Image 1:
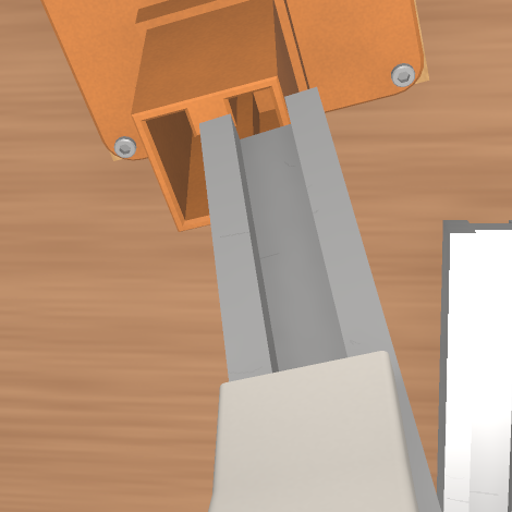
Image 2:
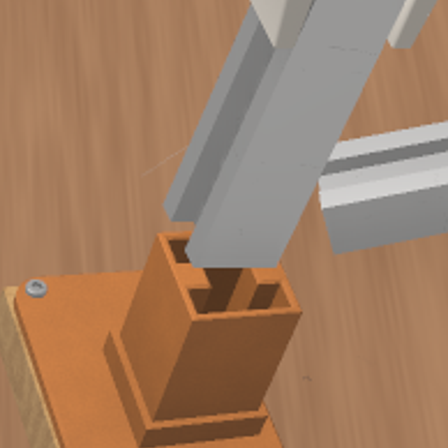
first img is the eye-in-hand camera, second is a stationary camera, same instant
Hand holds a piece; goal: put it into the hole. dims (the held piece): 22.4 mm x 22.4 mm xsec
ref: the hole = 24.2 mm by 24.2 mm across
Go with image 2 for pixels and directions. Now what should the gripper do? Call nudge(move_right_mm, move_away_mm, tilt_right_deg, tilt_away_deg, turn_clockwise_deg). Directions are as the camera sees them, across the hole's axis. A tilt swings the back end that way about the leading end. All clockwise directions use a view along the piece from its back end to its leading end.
nudge(5.6, -7.9, -2, -7, 1)
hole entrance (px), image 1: (224, 160)
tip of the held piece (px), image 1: (273, 152)
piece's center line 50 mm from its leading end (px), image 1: (313, 346)
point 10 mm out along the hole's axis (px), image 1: (223, 188)
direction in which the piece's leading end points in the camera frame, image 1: [-0.07, -0.69, 0.72]
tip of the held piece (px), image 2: (219, 236)
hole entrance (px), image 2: (230, 271)
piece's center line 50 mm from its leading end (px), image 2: (292, 78)
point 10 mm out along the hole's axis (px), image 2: (241, 243)
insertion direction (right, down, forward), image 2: [-0.39, 0.70, 0.59]
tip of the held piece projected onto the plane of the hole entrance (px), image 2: (216, 242)
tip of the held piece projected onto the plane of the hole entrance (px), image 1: (272, 146)

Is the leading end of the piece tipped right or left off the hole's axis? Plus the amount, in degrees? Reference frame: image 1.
left, 6°

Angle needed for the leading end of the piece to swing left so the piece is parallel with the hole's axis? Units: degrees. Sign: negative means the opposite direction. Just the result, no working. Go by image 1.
-6

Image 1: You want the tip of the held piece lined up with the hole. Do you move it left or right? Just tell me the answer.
left

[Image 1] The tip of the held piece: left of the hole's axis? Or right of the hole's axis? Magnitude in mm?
right, 9.3 mm
